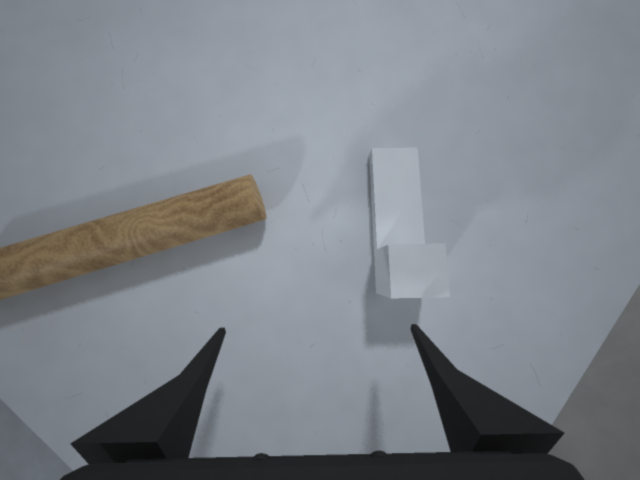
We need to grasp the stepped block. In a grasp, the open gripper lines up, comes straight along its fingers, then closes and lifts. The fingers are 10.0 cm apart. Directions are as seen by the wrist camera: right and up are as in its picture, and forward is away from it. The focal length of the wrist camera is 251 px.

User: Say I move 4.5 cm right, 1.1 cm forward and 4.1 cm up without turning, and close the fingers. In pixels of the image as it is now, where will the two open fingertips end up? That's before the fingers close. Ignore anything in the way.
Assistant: (309, 253) and (480, 250)

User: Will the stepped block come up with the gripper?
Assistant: No
